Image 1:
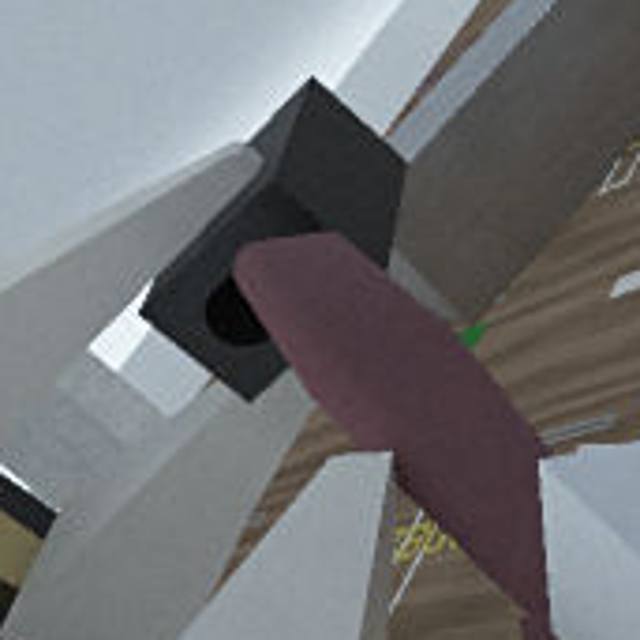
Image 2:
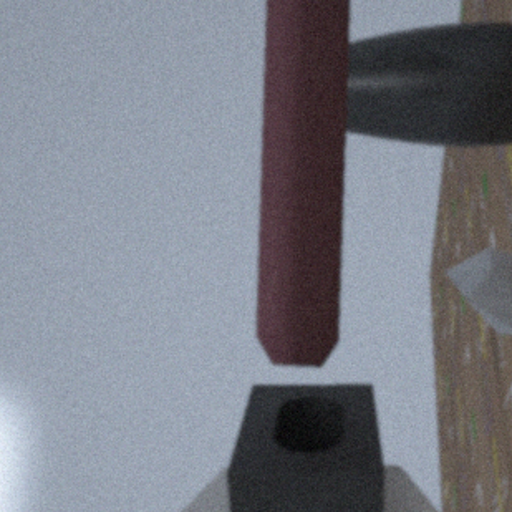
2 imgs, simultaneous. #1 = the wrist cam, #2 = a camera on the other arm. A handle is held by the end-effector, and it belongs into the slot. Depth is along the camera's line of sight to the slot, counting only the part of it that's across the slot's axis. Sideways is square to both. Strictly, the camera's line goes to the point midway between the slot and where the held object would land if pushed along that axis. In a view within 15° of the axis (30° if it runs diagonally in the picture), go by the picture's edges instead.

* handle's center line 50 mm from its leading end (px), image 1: (379, 359)
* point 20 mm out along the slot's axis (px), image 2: (306, 281)
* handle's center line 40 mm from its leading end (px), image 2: (306, 95)
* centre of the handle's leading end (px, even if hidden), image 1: (289, 258)
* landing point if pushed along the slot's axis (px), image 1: (295, 241)
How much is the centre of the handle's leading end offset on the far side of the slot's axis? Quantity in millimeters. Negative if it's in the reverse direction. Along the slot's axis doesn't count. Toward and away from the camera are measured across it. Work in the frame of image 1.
-9.0
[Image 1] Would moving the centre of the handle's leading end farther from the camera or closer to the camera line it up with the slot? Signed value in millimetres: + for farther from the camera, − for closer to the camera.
9.0
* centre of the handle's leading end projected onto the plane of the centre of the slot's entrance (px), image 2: (298, 395)
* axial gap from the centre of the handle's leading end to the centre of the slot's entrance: 4.8 mm
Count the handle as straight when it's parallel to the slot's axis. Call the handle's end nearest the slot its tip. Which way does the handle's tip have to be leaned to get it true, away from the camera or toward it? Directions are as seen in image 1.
Toward
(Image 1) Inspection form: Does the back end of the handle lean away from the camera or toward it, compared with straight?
The back end leans 21° toward the camera.
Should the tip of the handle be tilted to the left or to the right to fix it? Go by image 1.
The tip should be tilted to the right.
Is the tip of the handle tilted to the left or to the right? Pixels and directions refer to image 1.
The tip is tilted to the left.
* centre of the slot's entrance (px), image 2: (309, 422)
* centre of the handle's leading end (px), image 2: (297, 366)
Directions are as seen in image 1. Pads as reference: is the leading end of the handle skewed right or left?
left
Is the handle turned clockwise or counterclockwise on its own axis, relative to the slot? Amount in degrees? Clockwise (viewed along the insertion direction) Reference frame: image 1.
clockwise, 42 degrees
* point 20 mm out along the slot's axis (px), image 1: (232, 377)
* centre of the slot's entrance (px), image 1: (260, 296)
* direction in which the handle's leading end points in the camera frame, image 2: [-0.03, 1.00, 0.02]
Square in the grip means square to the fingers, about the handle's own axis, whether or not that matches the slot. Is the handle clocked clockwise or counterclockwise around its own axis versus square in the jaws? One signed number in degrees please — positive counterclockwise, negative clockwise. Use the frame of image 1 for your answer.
2
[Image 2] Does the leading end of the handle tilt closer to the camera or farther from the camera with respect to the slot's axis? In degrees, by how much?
closer, 24 degrees
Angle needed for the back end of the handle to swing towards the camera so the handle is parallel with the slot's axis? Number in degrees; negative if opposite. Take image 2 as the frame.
24
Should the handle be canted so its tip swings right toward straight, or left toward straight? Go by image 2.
Right
